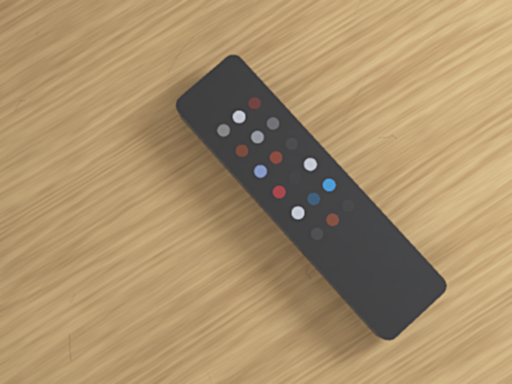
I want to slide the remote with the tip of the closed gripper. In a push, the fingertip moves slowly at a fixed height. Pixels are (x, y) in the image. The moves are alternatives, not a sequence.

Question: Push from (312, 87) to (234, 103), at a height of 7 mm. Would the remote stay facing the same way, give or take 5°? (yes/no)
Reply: no

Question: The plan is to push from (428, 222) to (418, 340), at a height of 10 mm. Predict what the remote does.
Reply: It slides, and turns clockwise by about 20° (seen from above).

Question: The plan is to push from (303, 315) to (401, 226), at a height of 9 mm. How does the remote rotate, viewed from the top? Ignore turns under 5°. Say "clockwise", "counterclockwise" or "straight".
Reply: counterclockwise

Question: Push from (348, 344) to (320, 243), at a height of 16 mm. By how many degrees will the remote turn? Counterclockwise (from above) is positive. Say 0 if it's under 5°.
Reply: 9

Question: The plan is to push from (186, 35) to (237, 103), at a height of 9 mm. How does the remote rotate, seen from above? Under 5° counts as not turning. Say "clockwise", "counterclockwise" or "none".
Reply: none

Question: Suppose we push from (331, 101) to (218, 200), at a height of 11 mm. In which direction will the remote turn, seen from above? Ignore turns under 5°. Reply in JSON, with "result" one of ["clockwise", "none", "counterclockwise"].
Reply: {"result": "counterclockwise"}

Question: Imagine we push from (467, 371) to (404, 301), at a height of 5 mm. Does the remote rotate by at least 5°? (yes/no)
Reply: no

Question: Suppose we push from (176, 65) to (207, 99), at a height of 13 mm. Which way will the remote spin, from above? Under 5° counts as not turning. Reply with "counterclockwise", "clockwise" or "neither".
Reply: neither

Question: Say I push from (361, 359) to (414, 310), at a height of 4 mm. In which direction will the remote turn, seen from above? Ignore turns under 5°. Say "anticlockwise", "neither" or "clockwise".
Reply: anticlockwise

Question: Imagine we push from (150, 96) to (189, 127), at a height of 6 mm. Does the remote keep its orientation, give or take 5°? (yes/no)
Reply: yes
